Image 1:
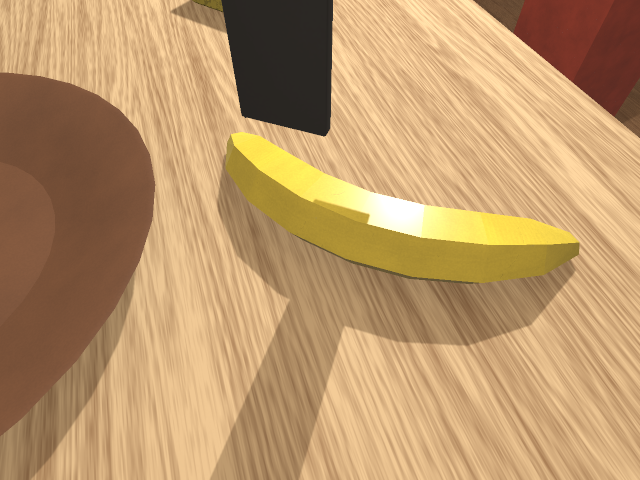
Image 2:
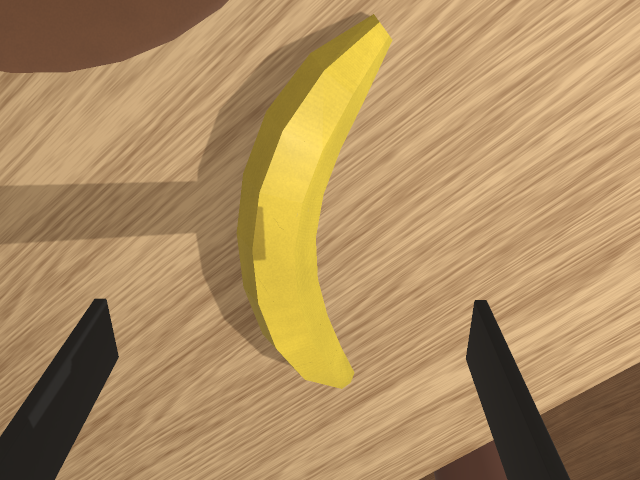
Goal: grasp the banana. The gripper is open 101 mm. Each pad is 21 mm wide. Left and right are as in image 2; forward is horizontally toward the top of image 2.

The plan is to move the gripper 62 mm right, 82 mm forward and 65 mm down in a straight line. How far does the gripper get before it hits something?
All the way
